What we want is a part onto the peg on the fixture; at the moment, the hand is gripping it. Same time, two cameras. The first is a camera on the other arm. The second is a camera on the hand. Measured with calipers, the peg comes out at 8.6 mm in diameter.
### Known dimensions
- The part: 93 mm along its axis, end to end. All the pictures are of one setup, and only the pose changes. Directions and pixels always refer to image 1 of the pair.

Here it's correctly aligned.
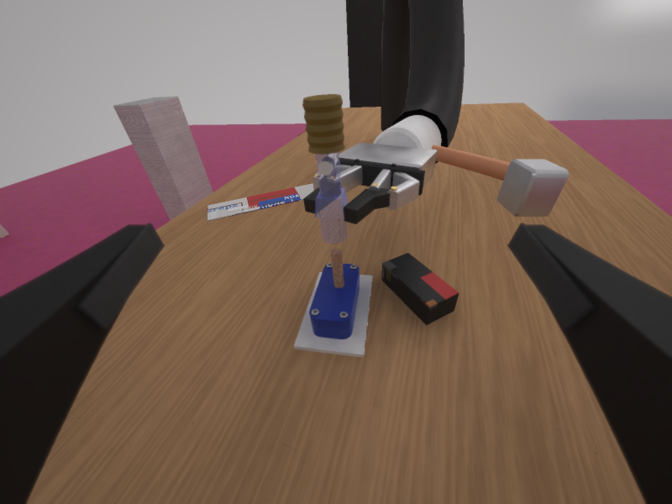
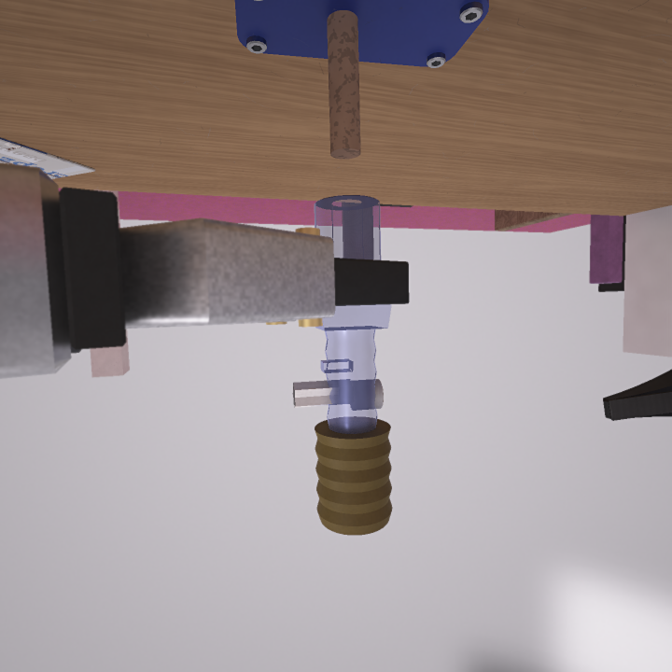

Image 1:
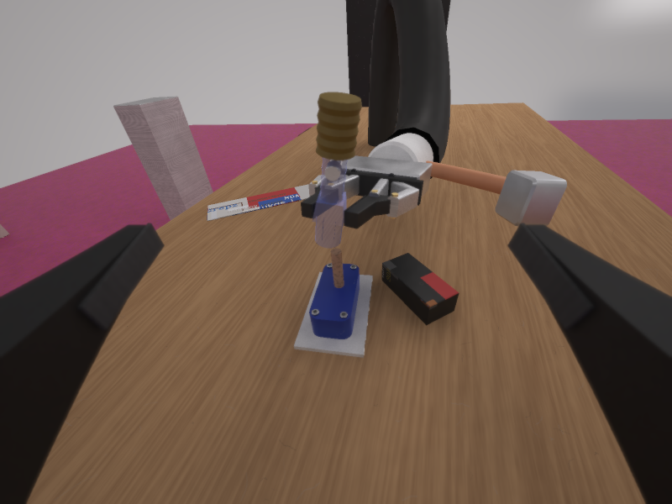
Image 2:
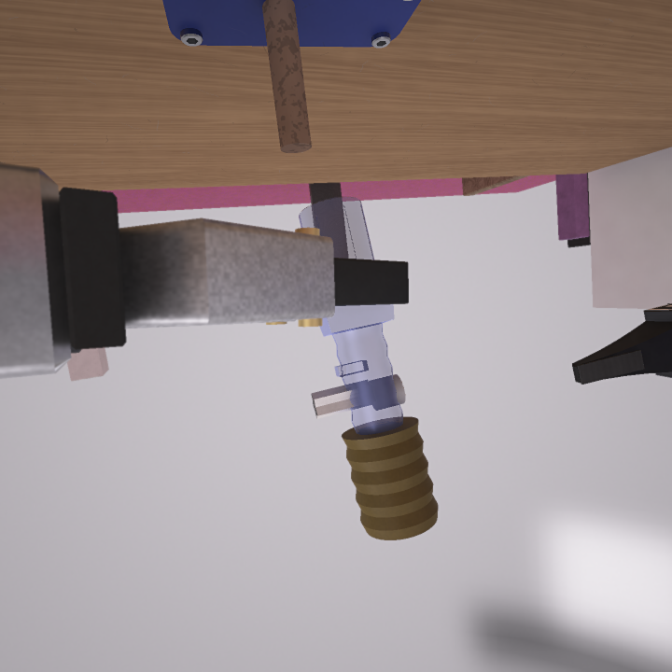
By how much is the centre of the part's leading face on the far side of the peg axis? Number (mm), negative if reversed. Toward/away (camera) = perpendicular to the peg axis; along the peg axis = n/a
-7.2

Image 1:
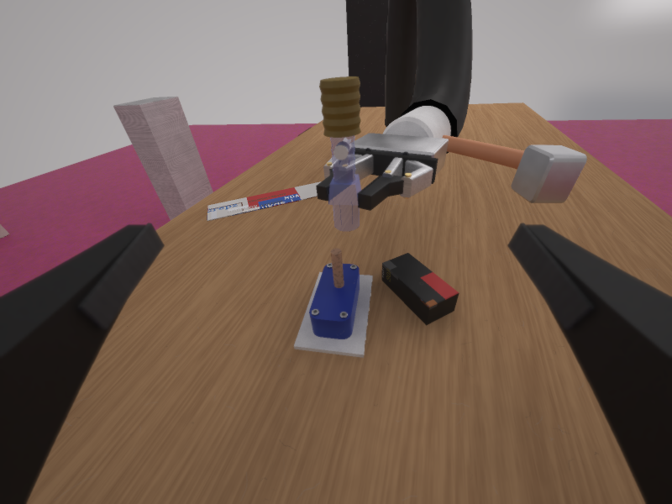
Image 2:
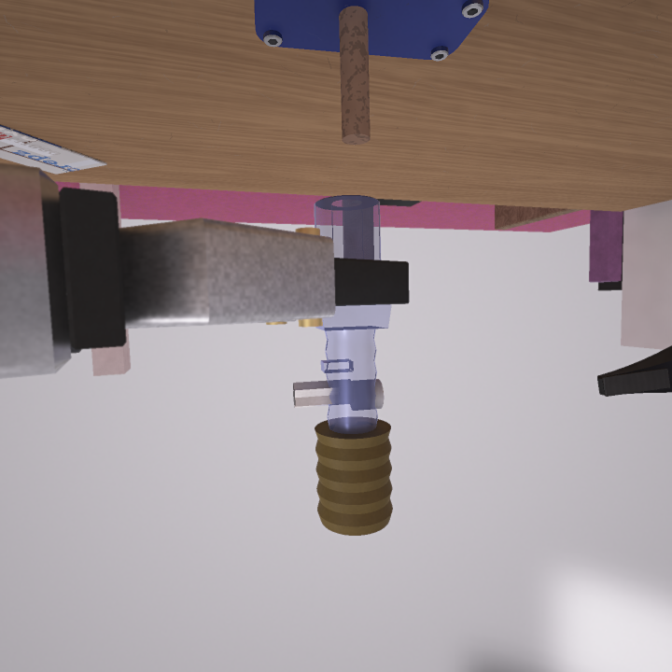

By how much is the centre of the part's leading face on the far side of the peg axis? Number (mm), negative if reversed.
3.5

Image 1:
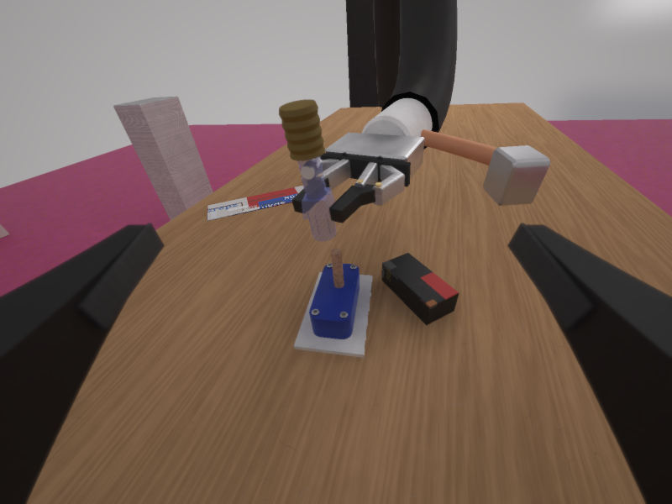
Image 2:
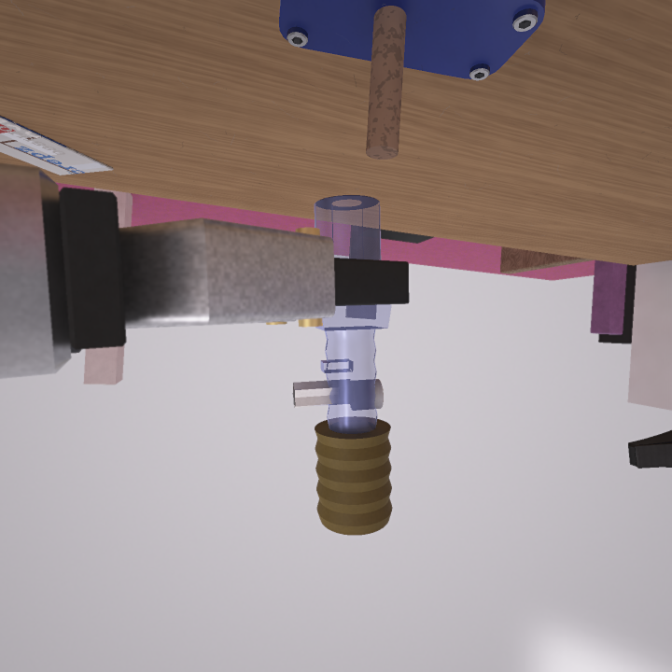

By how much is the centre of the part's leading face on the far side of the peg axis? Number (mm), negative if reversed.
9.0

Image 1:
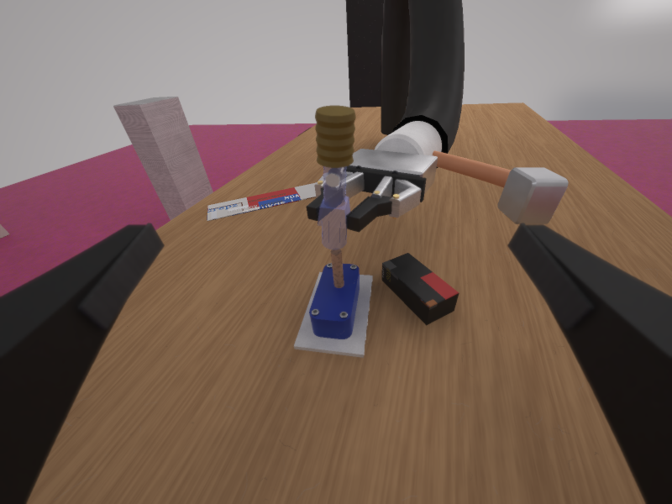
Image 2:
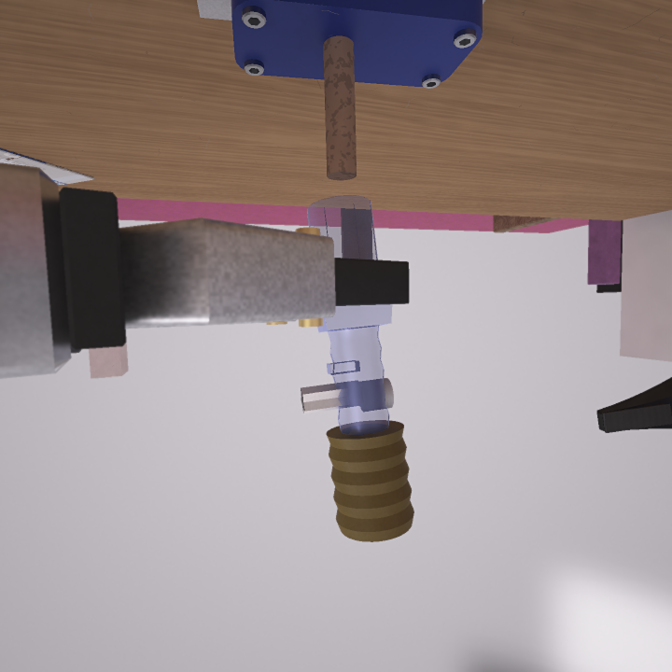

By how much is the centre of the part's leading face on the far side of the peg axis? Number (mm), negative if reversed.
1.1
